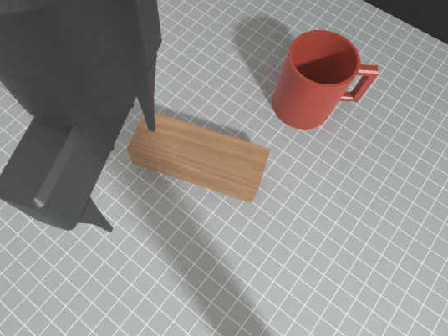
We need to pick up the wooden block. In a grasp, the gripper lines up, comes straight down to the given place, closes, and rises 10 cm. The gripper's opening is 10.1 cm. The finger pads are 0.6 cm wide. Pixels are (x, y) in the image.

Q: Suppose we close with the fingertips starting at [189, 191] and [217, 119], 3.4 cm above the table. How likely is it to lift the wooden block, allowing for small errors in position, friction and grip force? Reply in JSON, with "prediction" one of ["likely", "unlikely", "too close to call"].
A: {"prediction": "likely"}
